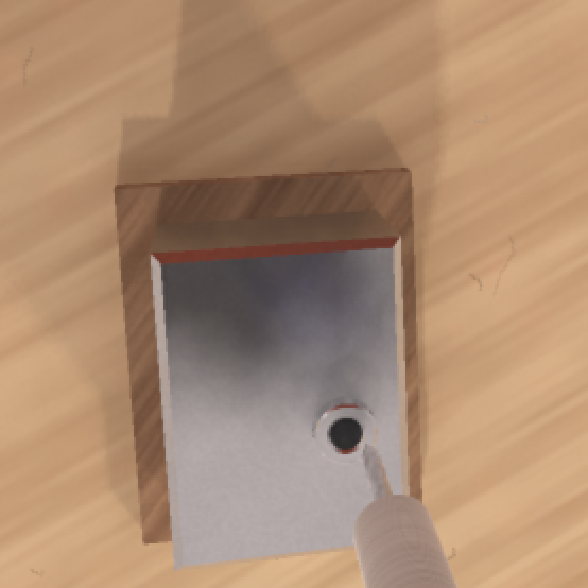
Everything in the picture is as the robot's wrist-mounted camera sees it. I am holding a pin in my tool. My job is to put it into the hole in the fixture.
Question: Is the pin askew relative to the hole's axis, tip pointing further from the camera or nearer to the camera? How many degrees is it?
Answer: 5° nearer
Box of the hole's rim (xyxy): [329, 418, 363, 451]
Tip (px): (367, 443)
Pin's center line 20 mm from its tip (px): (386, 507)
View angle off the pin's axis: 28°
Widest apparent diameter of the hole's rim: 34 px
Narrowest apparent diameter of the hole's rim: 31 px
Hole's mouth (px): (346, 435)
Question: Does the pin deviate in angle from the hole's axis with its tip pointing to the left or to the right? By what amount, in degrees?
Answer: 2° right
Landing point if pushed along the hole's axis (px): (363, 434)
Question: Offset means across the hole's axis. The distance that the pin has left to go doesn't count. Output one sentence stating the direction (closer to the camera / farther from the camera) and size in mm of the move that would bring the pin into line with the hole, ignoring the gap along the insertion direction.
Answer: Move it 1.0 mm closer to the camera.
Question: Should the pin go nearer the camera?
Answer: Yes
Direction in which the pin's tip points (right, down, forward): [-0.18, -0.26, 0.95]
